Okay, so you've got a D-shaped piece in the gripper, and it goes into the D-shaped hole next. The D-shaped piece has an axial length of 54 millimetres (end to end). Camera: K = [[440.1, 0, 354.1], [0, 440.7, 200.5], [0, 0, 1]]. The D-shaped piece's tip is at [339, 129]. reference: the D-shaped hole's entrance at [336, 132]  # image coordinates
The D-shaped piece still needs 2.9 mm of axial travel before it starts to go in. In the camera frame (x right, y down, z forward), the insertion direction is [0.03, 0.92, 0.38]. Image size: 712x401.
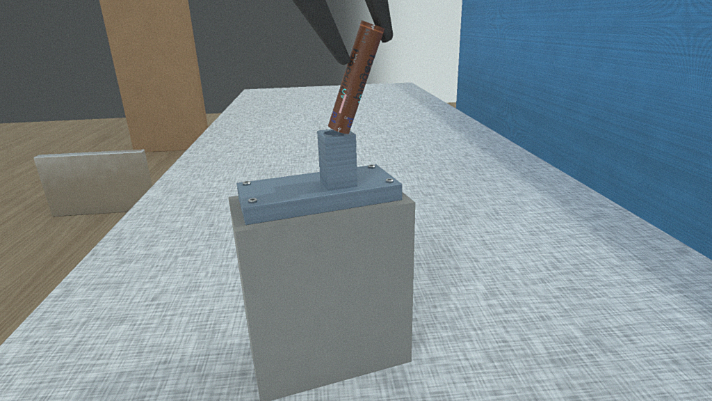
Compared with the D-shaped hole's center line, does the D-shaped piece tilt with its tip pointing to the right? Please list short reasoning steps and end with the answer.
Tip at [339, 129]
50 mm back along its center line: [371, 33]
If it were straight, that would be at [335, 27]
The difference has a component of 35.8 px to the right
At about 2.06 px/mm, that's 35.8 / 2.06 = 17.4 mm
Its top leans asin(17.4 / 50) = 20° that way, so its tip points to the left
Answer: no
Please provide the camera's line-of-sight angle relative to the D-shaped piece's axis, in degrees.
77 deg
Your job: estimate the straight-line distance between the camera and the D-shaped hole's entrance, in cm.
24.2 cm
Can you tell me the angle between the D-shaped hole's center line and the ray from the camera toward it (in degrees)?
77 deg
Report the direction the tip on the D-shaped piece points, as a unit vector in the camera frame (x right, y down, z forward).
[-0.32, 0.88, 0.36]
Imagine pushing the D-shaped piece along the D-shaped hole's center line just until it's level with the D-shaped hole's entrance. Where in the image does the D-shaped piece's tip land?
[339, 134]
